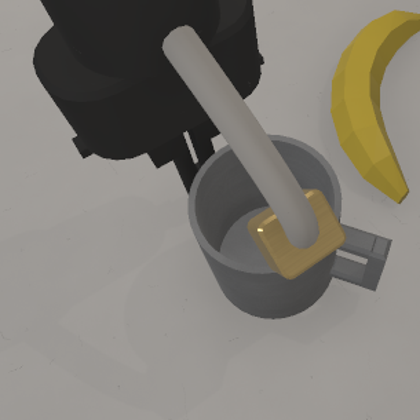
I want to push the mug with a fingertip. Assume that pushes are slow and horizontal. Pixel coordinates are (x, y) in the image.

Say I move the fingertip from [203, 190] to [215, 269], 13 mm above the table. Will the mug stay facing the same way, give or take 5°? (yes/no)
no
